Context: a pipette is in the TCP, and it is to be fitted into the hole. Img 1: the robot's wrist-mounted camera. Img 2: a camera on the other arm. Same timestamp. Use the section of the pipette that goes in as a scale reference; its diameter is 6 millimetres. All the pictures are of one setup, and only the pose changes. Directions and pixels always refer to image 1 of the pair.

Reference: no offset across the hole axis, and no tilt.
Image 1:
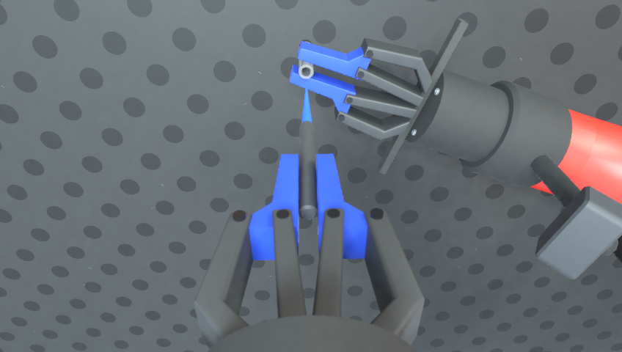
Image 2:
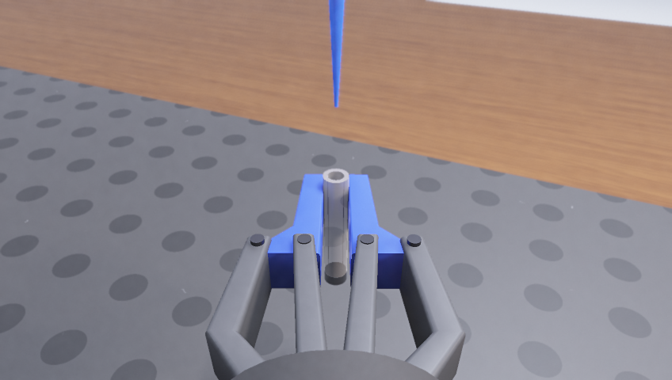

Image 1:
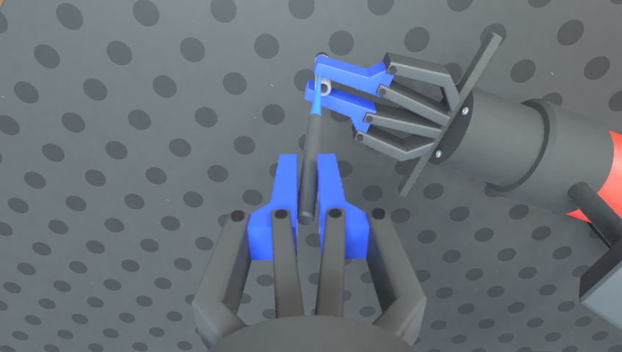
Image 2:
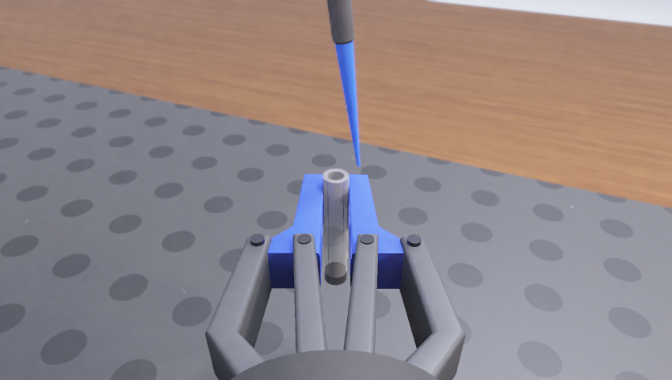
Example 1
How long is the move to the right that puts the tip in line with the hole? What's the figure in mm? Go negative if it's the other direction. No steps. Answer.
1.6
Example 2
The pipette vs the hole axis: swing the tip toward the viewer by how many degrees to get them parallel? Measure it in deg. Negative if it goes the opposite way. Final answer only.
-7
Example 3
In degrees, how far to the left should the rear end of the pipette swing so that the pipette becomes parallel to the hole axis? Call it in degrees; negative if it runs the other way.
-3
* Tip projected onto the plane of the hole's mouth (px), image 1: (319, 72)
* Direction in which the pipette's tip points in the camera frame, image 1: [0.07, -0.66, 0.75]
